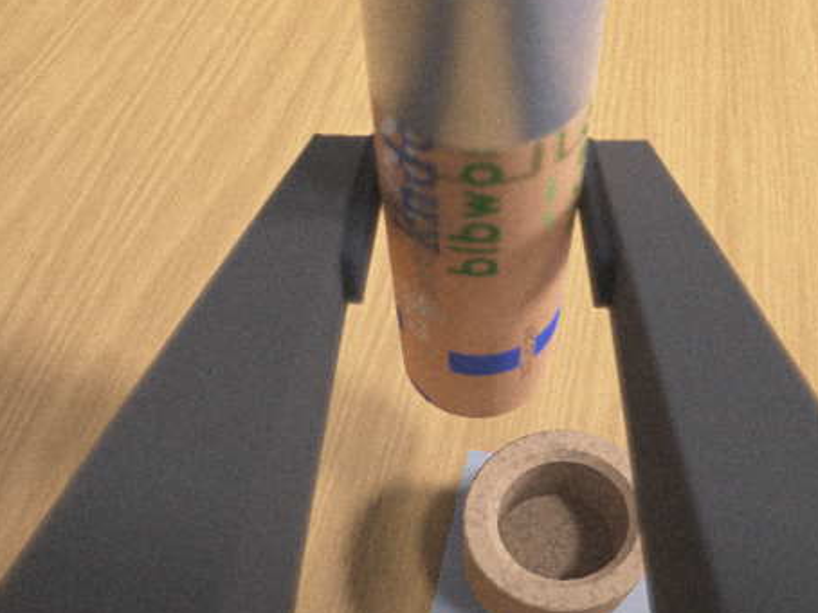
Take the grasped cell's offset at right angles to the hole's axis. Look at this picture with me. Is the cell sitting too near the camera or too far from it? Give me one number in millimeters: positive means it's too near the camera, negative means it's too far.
-10.2 mm
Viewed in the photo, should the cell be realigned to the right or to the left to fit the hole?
Right
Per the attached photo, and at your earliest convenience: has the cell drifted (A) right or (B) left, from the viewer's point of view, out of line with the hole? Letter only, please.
B
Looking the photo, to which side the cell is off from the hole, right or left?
Left
